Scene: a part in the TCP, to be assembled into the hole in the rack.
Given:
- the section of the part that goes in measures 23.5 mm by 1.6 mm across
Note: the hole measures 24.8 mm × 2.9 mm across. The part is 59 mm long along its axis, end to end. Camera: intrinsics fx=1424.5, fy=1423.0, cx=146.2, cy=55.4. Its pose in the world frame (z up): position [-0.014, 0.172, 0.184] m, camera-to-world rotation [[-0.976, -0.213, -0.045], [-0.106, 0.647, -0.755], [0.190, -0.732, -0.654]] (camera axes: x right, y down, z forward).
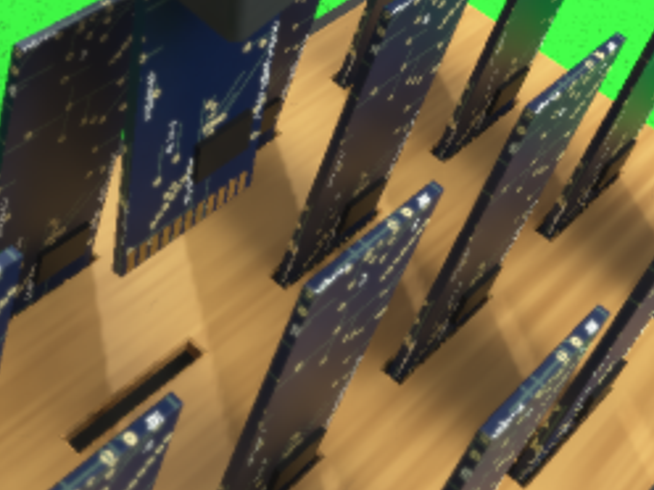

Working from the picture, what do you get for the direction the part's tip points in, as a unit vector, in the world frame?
[-0.12, -0.01, -0.99]

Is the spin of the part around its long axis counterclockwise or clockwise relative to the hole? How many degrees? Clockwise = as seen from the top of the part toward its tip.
Clockwise, 2°

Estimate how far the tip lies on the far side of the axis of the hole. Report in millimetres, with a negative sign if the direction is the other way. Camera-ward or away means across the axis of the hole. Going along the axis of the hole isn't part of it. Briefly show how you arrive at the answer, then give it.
Tip at (183, 227), hole at (136, 392)
Gap along the axis ≈ 26.8 mm
Pushed straight in, it lands at (143, 353)
Its miss has a component of 38.9 px away from the camera
Scale that way ≈ 5.96 px/mm
Offset = 38.9 / 5.96 = 6.5 mm
Final answer: 6.5

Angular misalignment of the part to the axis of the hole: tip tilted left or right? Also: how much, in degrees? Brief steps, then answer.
Tip at (183, 227)
30 mm back along its center line: (207, 49)
If it were straight, that would be at (238, 53)
The difference has a component of 31.3 px left
At about 8.91 px/mm, that's 31.3 / 8.91 = 3.5 mm
Its top leans asin(3.5 / 30) = 7° that way, so its tip points right
Final answer: Right, 7°

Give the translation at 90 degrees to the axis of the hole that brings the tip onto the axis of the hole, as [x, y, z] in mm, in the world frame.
[0.2, 6.6, 0.0]

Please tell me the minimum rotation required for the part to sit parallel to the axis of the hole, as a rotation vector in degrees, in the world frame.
[1, -7, 0]

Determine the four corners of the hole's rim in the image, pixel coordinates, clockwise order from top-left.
(63, 436), (189, 338), (204, 352), (79, 451)

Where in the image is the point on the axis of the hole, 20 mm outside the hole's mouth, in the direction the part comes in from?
(166, 300)

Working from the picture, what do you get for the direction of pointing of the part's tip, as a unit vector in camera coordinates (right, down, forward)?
[-0.07, 0.75, 0.66]

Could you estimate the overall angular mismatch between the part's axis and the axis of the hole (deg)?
7°
